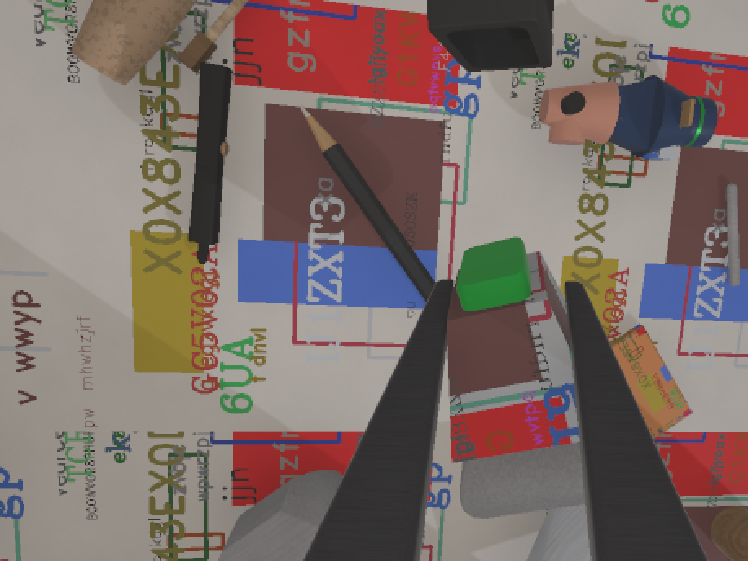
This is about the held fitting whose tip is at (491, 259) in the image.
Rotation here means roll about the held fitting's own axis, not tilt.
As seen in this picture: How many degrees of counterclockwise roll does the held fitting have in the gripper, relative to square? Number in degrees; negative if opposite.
0
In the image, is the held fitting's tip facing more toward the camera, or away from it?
Toward
